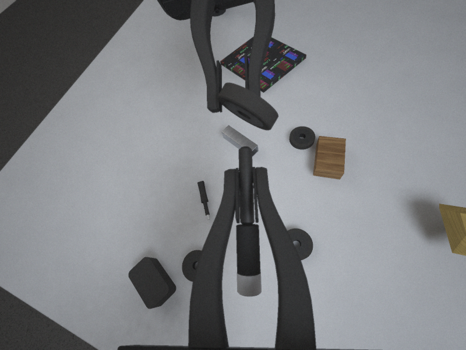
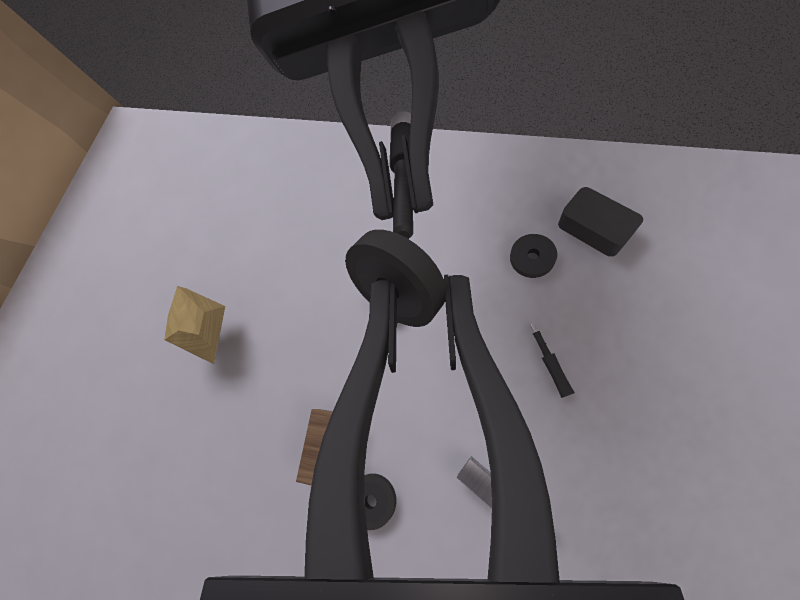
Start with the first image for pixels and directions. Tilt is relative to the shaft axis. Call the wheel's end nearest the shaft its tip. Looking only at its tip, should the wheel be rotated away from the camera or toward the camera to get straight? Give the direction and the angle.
Toward the camera, 12°
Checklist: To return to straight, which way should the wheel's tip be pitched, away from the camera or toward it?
The tip should be pitched 12° toward the camera.
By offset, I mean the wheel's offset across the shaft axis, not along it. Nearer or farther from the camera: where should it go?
farther
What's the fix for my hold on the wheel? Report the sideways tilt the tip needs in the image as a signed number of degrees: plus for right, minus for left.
32°
